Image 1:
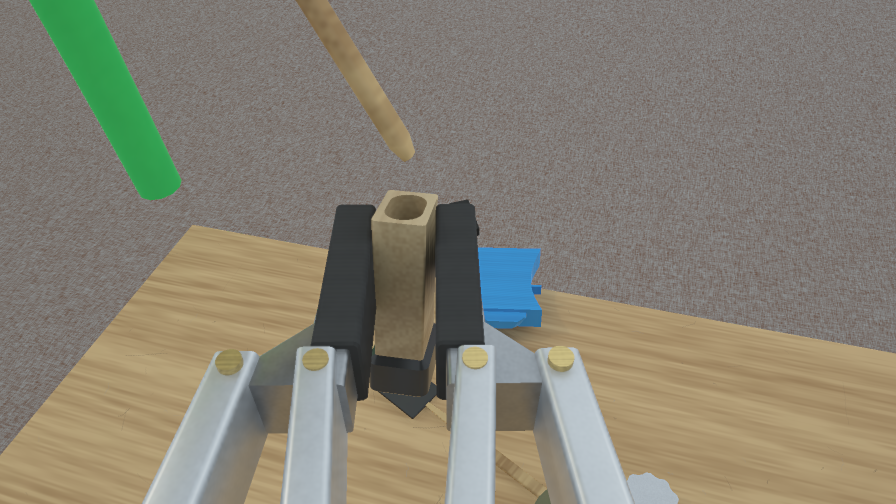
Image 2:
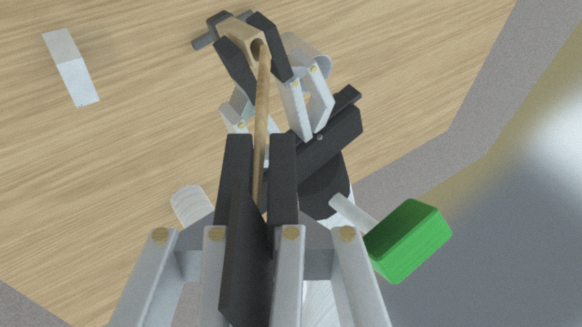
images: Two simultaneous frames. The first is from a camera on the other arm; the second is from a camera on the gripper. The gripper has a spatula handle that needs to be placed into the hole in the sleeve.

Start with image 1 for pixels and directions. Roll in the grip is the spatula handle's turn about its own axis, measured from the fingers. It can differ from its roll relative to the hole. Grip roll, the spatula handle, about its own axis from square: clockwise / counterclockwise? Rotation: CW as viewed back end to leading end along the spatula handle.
Counterclockwise
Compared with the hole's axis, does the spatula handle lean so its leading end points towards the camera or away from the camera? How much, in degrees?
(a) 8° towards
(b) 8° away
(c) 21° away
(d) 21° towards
a
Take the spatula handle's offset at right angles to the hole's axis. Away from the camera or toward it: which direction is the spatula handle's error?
Away from the camera.
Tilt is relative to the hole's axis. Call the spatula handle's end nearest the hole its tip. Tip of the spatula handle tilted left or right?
Right
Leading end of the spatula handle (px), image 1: [409, 156]
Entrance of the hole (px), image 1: [406, 206]
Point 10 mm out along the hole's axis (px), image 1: [406, 164]
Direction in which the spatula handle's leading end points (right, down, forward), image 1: [0.51, 0.79, 0.34]
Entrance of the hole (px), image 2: [258, 50]
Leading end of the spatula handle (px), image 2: [265, 48]
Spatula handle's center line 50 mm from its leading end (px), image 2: [262, 106]
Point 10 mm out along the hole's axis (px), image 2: [268, 55]
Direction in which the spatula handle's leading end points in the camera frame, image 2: [-0.02, -0.68, 0.73]
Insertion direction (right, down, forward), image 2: [-0.54, -0.47, 0.69]
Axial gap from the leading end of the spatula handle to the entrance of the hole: 10.3 mm
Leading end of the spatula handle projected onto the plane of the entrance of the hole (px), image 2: [255, 43]
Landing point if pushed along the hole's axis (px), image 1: [409, 199]
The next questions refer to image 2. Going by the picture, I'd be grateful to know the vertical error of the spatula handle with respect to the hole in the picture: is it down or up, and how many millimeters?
Up, 2.4 mm
